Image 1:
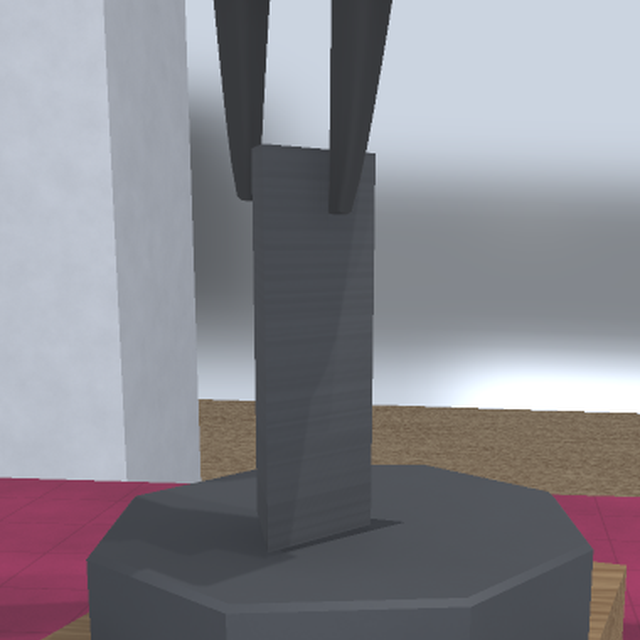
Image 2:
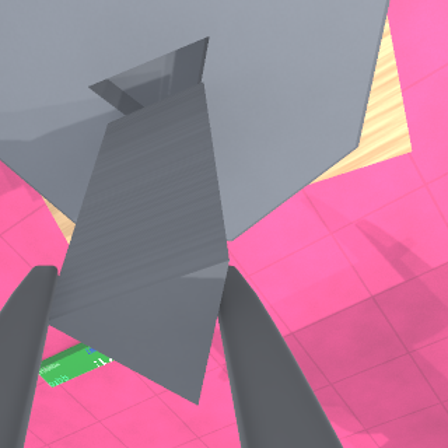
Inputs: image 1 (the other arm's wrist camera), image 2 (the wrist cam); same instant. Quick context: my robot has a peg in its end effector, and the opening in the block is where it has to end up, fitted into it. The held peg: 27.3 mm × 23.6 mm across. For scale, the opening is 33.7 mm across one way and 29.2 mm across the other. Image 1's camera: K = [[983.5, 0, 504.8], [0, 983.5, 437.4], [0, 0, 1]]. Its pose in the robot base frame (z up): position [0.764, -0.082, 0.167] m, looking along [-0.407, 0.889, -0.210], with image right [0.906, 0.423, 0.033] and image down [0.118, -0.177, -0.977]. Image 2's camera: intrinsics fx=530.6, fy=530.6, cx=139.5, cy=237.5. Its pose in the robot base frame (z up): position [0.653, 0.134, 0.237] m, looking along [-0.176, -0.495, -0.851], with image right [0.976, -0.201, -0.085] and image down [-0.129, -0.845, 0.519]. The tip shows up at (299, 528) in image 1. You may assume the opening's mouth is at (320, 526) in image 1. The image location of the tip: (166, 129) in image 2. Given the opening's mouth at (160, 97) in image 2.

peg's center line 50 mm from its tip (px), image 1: (298, 299)
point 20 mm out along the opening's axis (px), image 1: (320, 440)
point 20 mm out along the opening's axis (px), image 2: (156, 123)
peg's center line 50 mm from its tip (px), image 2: (161, 225)
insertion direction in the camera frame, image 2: [0.08, -0.52, 0.85]
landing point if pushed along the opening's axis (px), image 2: (166, 127)
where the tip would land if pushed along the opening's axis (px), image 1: (299, 536)
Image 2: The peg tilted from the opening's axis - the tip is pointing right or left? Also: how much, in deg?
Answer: left, 1°
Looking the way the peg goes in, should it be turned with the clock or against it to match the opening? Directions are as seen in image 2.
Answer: With it
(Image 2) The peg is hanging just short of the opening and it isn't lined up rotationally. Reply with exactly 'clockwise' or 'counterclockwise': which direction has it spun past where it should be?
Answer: counterclockwise
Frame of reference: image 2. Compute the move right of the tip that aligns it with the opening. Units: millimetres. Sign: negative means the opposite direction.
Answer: -2.7
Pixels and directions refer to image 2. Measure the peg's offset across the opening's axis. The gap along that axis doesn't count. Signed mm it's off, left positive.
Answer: -2.7 mm
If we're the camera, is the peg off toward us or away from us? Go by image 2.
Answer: away from us
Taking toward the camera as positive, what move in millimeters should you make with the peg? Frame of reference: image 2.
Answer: 7.8 mm
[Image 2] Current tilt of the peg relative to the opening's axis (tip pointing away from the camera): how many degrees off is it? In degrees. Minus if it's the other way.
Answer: -1
